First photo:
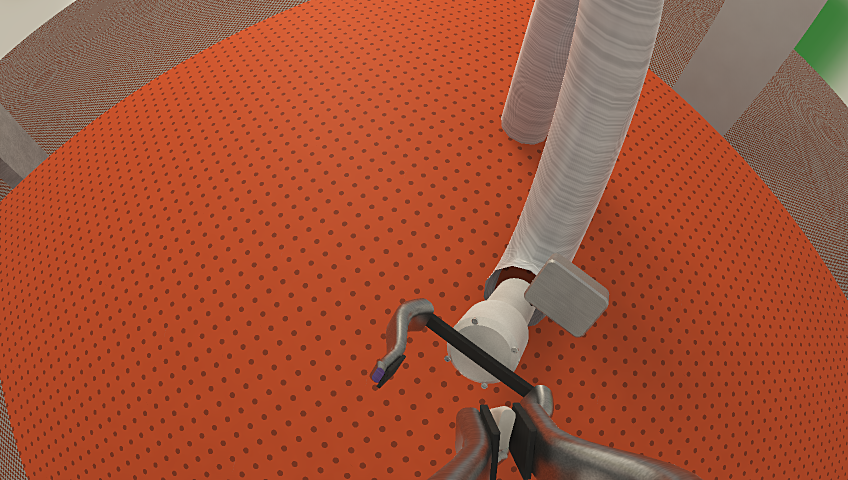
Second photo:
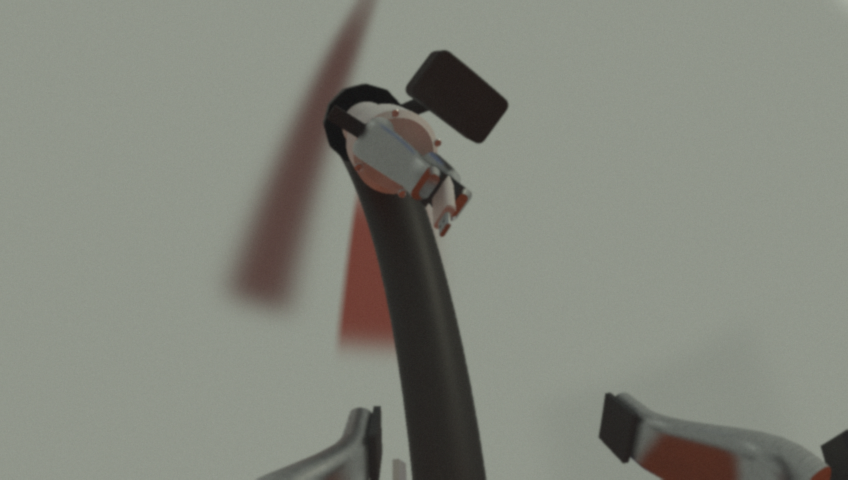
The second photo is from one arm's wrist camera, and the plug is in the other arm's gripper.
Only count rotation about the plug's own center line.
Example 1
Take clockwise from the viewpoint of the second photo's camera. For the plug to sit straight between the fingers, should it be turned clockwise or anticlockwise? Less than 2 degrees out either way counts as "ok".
clockwise
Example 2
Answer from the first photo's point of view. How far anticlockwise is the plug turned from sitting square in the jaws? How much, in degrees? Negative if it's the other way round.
-17.9
